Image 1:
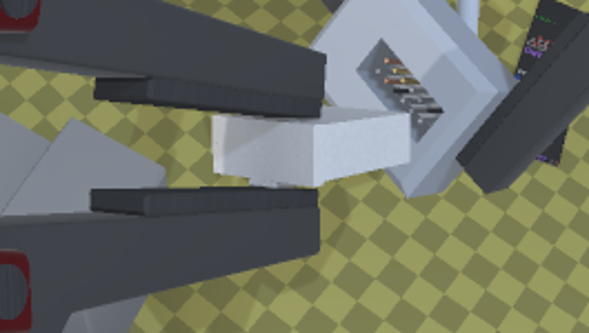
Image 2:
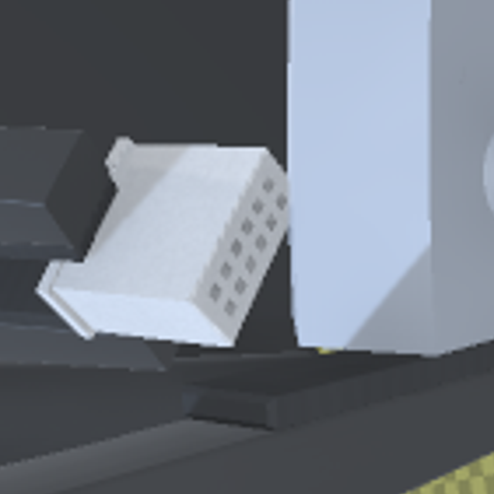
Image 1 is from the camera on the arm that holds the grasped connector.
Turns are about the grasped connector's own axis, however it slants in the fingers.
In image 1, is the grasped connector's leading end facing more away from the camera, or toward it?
away
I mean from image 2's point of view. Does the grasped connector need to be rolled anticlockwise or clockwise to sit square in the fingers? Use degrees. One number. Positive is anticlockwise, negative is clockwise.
-3
